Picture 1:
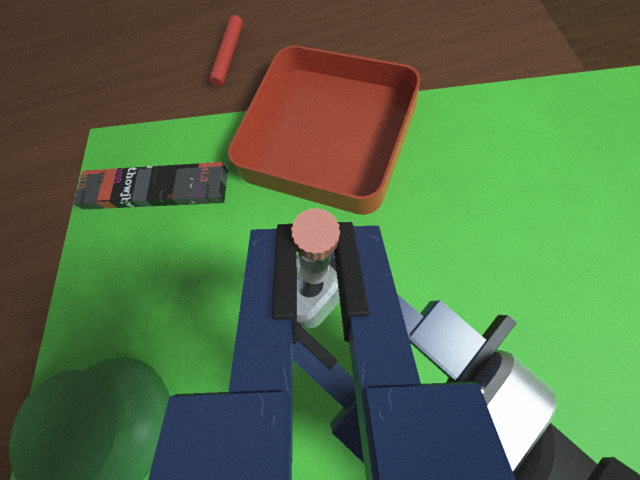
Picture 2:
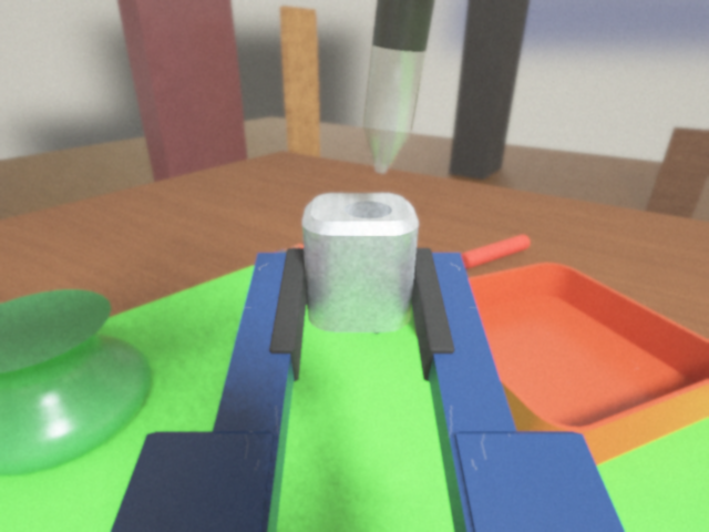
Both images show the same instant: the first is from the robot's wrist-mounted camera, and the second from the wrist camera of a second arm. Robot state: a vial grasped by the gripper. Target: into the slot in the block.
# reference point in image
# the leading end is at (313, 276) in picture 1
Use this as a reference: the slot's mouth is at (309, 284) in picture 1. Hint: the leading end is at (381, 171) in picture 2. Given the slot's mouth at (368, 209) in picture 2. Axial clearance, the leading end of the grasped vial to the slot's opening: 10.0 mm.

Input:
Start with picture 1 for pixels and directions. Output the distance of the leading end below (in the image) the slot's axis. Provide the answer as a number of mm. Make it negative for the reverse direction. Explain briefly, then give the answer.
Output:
Leading end at (313, 276), slot at (309, 284)
Gap along the axis ≈ 10.0 mm
Pushed straight in, it lands at (316, 281)
Its miss has a component of 2.0 px toward the top of the picture
Scale that way ≈ 2.3 px/mm
Offset = 2.0 / 2.3 = 0.9 mm
=> -0.9
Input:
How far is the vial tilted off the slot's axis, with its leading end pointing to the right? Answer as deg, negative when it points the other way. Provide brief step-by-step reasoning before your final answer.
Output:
Leading end at (313, 276)
50 mm back along its center line: (315, 232)
If it were straight, that would be at (292, 234)
The difference has a component of 22.8 px to the right
At about 3.55 px/mm, that's 22.8 / 3.55 = 6.4 mm
Its tail end leans asin(6.4 / 50) = 7° that way, so its leading end points to the left
=> -7
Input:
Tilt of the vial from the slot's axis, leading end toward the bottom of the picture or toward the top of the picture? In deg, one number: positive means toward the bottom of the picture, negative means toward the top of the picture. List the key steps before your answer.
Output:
Leading end at (313, 276)
50 mm back along its center line: (315, 232)
If it were straight, that would be at (292, 234)
The difference has a component of 1.7 px toward the top of the picture
At about 3.37 px/mm, that's 1.7 / 3.37 = 0.5 mm
Its tail end leans asin(0.5 / 50) = 1° that way, so its leading end points toward the bottom of the picture
=> 1
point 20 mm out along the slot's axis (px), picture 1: (303, 272)
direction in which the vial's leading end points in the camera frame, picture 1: [-0.01, 0.34, 0.94]
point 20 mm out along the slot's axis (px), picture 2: (370, 124)
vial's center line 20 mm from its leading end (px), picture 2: (394, 77)
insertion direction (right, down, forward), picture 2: [0.00, 0.88, 0.48]
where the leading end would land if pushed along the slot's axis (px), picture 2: (379, 211)
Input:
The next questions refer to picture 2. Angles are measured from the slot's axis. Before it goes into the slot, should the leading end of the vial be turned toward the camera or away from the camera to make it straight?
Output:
toward
